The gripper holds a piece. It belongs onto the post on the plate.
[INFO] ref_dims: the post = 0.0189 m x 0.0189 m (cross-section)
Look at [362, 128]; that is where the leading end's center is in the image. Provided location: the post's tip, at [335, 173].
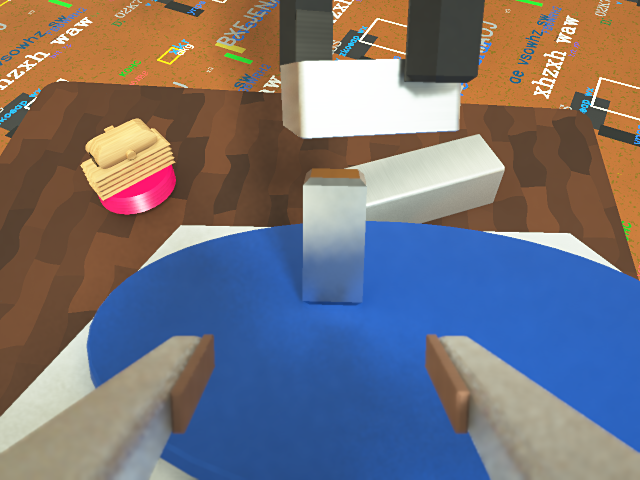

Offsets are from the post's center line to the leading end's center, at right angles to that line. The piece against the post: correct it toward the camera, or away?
toward the camera
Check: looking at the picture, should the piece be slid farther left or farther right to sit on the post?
Farther left
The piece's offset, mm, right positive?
8.2 mm
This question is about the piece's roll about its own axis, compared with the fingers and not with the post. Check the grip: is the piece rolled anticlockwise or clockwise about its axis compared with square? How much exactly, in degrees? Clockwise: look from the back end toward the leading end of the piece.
23 degrees clockwise
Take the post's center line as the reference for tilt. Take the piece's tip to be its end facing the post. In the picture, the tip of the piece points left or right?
right
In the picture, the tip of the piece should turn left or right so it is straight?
left
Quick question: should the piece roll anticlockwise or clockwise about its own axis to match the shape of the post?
Clockwise
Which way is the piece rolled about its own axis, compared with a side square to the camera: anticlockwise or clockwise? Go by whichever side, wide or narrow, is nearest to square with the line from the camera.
Anticlockwise
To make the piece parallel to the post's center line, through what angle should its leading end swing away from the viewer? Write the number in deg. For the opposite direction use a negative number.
1
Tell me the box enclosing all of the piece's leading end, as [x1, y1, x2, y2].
[282, 119, 461, 138]
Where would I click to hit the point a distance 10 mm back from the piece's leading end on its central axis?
[362, 95]
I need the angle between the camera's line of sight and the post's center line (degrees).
79
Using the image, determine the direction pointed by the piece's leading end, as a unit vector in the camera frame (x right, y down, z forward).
[0.03, 0.96, 0.28]
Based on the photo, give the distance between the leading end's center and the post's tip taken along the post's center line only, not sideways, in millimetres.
13.2
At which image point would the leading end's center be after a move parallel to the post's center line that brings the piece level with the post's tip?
[361, 169]
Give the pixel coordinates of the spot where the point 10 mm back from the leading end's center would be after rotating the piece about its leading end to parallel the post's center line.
[364, 95]
